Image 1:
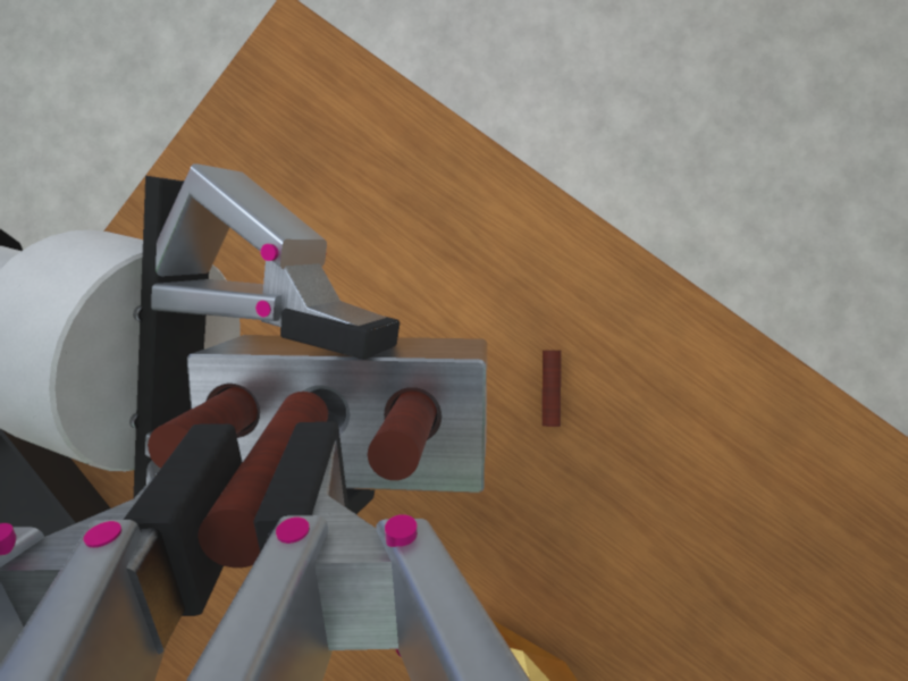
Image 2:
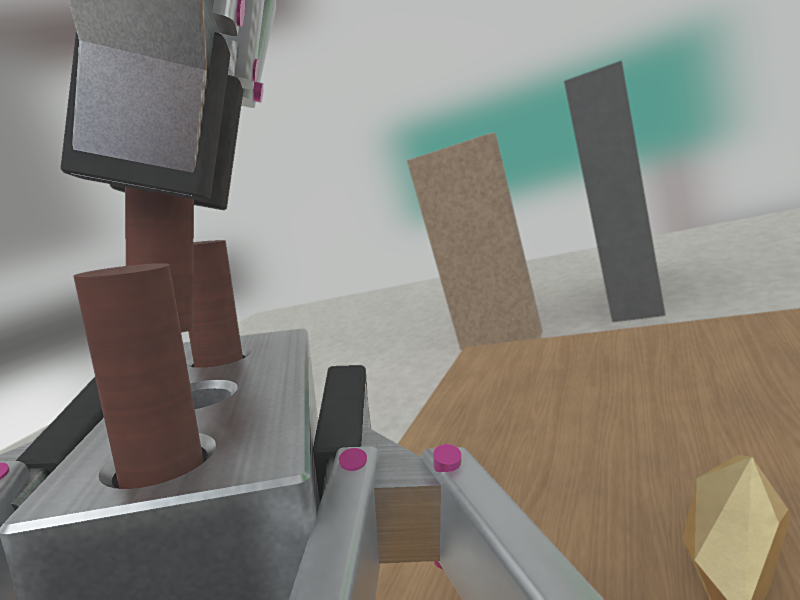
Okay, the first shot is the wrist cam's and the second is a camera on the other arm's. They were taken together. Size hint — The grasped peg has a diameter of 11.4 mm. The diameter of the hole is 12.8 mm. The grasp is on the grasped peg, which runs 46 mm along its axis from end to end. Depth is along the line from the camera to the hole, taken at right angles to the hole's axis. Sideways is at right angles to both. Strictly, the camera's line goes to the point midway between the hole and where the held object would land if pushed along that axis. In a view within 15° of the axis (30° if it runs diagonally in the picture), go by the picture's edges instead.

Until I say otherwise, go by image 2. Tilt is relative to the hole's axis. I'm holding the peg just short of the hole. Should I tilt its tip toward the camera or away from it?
Away from the camera.

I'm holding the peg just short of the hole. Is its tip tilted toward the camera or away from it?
Toward the camera.
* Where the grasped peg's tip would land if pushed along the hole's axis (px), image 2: [172, 397]
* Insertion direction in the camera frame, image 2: [0.07, 0.98, 0.21]
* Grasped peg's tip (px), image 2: [160, 329]
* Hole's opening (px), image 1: [321, 413]
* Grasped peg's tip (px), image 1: [304, 412]
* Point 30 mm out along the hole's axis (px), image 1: [277, 456]
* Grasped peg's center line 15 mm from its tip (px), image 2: [160, 249]
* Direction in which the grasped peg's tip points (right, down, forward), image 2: [-0.05, 0.99, 0.10]
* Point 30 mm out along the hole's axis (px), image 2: [169, 241]
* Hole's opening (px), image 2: [196, 394]
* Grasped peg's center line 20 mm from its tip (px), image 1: [280, 455]
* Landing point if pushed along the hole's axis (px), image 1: [322, 397]
